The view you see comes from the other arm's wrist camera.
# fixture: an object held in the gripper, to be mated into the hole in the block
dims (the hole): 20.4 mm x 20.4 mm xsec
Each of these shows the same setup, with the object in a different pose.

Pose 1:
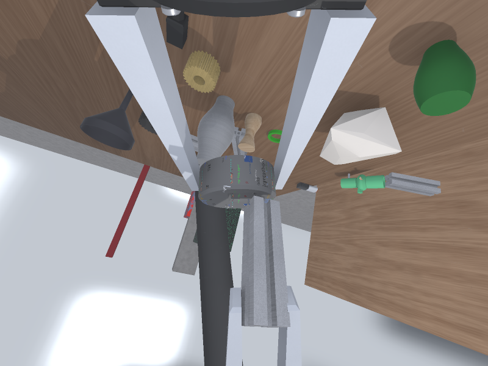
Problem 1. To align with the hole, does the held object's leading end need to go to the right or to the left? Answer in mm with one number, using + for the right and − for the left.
-13.1
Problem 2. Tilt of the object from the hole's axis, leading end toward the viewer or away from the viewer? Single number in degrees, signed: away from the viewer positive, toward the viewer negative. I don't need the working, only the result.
17
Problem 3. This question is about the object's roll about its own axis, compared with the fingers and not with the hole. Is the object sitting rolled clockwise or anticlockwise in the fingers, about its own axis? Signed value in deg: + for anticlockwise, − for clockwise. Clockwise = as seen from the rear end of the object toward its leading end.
-19

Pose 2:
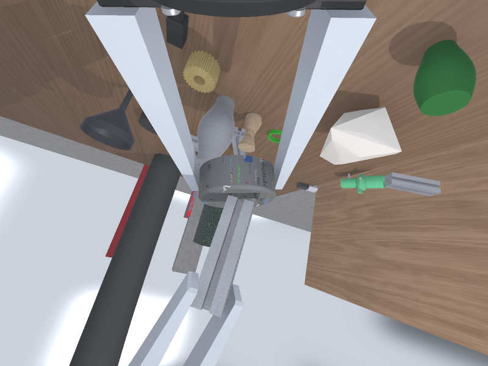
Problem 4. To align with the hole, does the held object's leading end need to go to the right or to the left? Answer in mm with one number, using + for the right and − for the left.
1.7
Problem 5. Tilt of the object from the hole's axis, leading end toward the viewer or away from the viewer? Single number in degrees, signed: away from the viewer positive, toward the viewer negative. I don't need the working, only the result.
4
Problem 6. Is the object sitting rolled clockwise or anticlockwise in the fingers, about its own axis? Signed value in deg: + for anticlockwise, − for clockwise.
27

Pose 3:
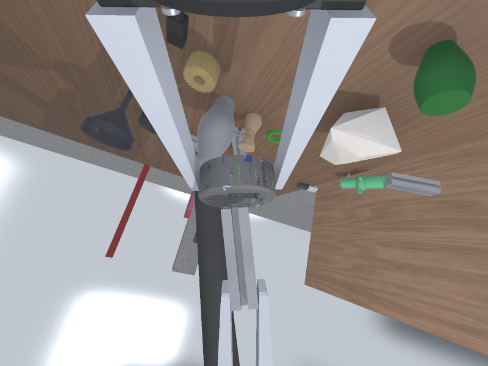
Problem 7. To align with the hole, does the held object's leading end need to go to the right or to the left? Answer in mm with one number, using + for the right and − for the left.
6.8
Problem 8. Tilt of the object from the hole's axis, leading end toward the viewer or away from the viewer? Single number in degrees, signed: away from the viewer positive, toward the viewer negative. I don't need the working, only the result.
-20
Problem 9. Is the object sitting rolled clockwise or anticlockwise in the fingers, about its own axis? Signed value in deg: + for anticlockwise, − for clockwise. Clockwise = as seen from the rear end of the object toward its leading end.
3

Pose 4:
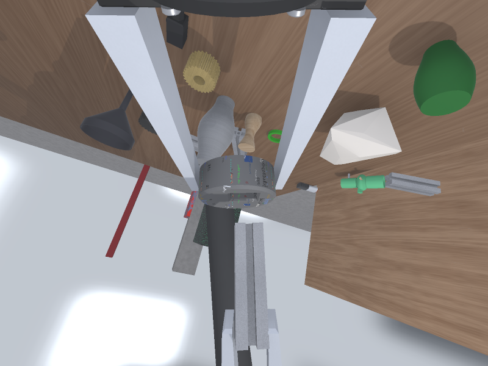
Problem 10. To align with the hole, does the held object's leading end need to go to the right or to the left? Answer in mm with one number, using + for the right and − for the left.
-2.5
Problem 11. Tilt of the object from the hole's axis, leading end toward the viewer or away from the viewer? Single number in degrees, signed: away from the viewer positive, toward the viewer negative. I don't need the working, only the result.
-1
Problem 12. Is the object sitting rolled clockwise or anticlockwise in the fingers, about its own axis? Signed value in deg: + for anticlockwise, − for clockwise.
-7

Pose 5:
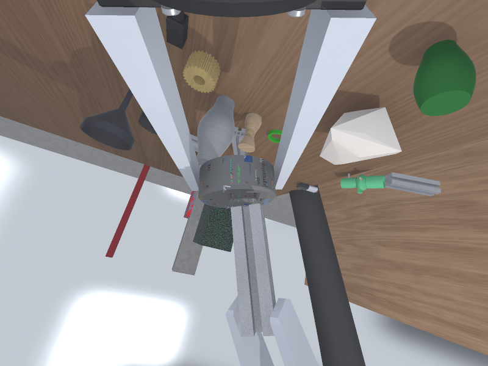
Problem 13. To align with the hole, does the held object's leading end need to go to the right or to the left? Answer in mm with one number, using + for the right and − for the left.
-3.0
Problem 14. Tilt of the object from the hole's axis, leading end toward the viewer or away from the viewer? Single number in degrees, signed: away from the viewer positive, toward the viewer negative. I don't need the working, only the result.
-2
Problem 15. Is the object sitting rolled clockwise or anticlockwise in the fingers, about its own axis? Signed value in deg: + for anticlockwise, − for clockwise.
-23

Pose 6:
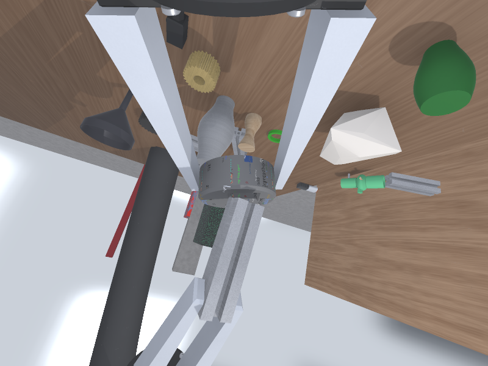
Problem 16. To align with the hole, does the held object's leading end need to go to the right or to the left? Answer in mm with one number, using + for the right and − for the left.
-1.6
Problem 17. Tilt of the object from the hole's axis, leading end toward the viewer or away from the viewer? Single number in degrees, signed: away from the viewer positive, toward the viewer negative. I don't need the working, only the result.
-8
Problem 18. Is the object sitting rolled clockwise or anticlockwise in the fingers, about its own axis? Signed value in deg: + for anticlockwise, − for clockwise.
-2

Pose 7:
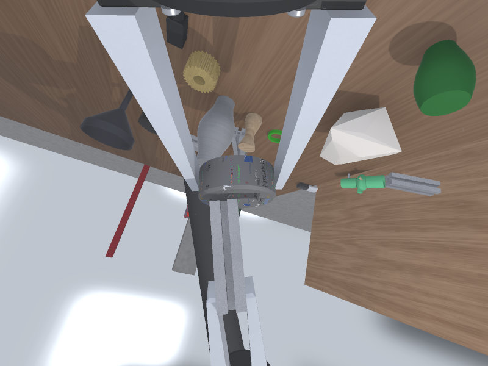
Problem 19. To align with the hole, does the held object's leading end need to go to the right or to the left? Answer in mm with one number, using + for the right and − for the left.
15.2
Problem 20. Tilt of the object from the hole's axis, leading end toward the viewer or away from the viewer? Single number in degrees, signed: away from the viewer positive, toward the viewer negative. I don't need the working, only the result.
-9
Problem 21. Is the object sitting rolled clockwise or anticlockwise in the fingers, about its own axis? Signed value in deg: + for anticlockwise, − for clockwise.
0

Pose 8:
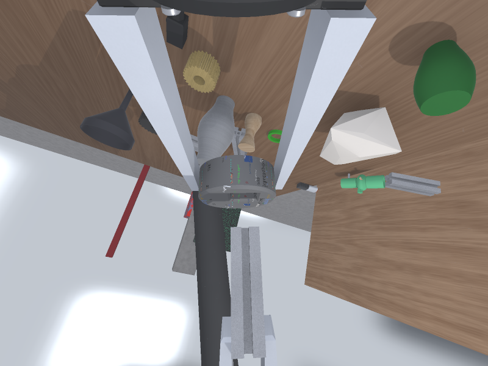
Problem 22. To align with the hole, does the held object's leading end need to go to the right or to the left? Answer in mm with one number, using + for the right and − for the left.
0.0
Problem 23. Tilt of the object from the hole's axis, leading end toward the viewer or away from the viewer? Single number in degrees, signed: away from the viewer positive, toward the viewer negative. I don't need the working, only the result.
0
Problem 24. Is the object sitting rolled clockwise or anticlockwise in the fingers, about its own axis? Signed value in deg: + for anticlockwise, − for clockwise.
0
